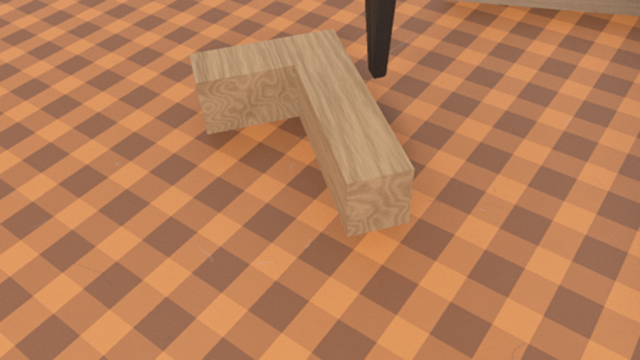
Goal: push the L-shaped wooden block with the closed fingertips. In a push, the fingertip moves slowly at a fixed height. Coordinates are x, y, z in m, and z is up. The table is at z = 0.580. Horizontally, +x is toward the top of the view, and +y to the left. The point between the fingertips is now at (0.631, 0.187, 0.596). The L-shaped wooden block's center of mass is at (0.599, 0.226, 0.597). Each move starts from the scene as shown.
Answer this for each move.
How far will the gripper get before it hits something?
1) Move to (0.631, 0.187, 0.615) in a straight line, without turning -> All the way
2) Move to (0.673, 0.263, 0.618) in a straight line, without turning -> About 0.021 m
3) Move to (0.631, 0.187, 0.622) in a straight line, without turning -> All the way
